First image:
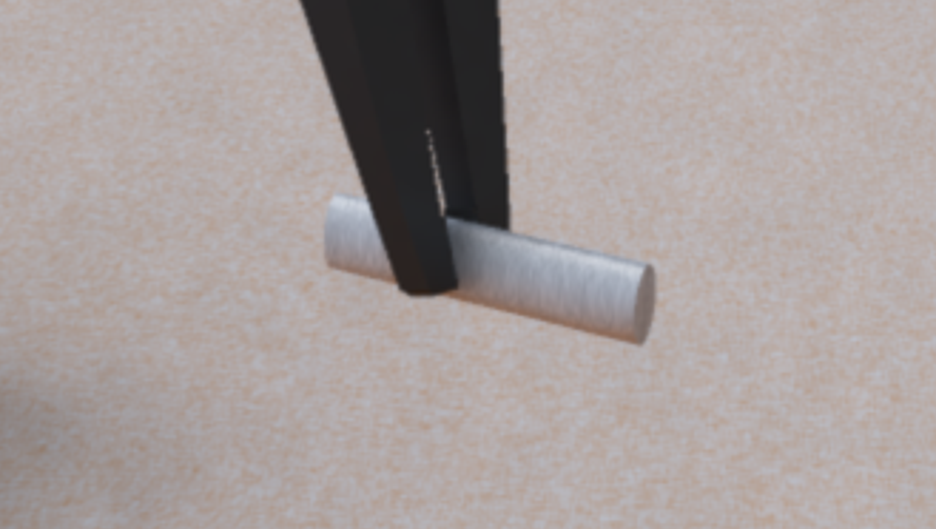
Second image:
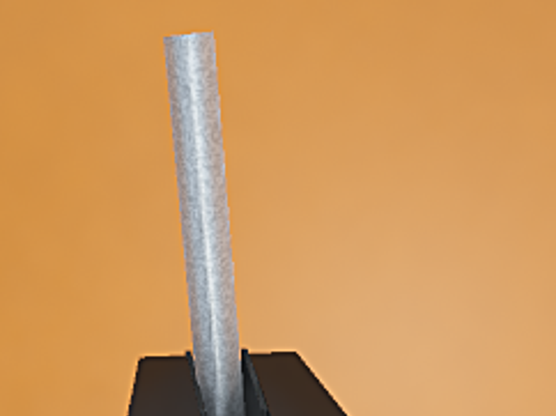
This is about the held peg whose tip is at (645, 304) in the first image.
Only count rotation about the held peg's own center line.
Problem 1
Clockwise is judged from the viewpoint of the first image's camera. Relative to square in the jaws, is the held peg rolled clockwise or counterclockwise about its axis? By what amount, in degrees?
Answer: 11° clockwise
